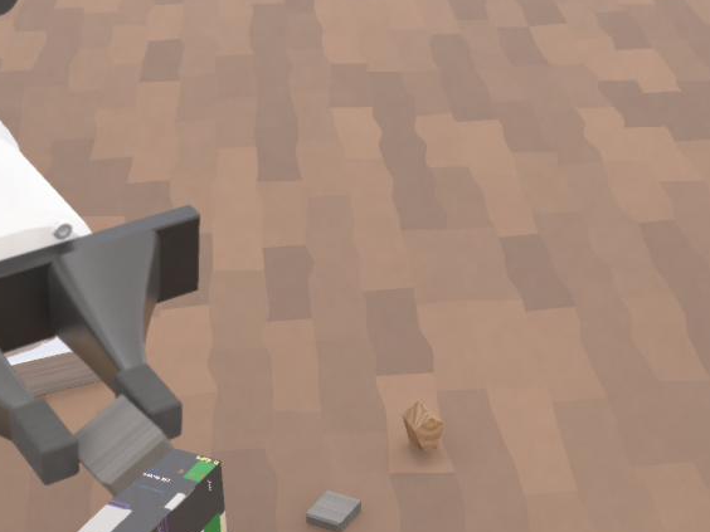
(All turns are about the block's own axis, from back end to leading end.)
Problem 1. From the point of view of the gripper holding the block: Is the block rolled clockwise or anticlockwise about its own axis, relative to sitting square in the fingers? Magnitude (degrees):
Clockwise, 25 degrees

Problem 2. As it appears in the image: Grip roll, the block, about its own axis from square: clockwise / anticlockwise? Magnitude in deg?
Anticlockwise, 25 degrees

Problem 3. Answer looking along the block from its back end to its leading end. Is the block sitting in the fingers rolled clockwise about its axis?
Yes
